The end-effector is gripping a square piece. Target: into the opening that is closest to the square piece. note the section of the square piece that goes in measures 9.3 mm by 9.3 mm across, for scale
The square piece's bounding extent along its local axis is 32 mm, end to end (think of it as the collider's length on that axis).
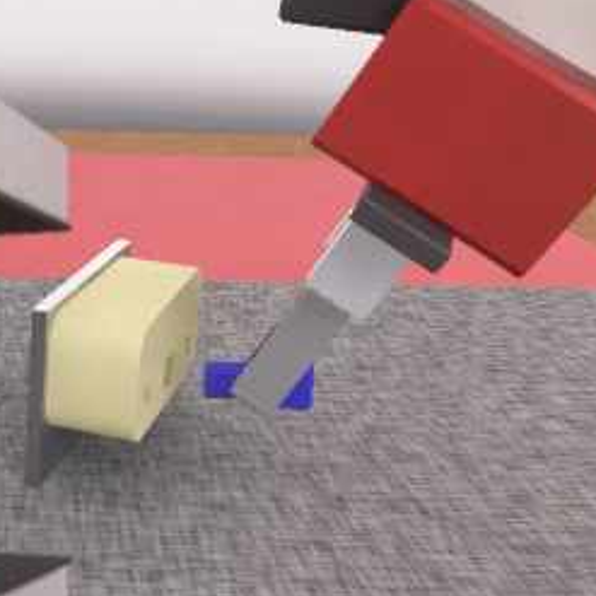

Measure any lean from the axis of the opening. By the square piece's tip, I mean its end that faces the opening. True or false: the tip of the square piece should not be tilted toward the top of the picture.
False

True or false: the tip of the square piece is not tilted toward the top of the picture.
True

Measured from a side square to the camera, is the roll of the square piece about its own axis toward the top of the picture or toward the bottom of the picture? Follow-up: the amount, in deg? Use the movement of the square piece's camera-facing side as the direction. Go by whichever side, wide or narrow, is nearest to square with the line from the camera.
Hard to tell from this view: somewhere between 11 degrees up and 26 degrees down. I'd look again from closer, or from another side.

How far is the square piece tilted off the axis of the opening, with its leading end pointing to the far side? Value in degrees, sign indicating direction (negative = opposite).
-6

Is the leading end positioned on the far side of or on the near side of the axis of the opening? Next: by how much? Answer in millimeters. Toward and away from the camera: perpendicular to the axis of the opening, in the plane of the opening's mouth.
Hard to tell from this view: somewhere between 16 mm to the near side and 0 mm. I'd look again from closer, or from another side.

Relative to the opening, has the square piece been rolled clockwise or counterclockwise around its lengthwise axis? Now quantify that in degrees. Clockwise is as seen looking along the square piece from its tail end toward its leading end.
Unclear from this view: somewhere between 28 degrees clockwise and 10 degrees counterclockwise. I'd look again from closer, or from another side.

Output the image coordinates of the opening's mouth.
(168, 370)

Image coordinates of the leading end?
(204, 379)

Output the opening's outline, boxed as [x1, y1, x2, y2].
[163, 349, 174, 391]

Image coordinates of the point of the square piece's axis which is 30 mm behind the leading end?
(305, 381)

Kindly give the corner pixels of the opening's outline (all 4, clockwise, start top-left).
(174, 349), (171, 379), (163, 391), (166, 360)

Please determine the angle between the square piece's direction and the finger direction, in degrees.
57 degrees

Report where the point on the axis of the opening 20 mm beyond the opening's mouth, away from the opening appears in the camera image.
(232, 381)

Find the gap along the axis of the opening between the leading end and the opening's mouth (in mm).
12 mm

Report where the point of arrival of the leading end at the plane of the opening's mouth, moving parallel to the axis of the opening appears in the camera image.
(166, 372)
